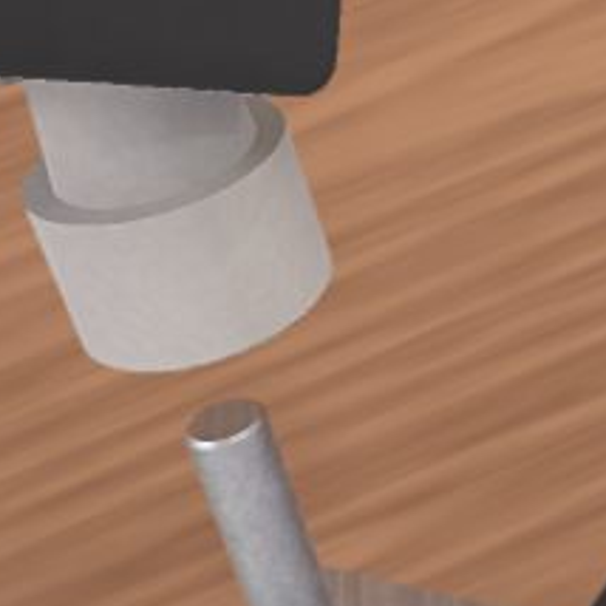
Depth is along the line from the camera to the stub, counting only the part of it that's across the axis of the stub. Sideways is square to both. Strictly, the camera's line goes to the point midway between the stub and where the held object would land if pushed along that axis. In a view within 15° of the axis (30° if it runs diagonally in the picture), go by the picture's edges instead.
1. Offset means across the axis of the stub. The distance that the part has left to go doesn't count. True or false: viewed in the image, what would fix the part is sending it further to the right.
False
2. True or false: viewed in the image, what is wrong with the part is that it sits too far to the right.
True
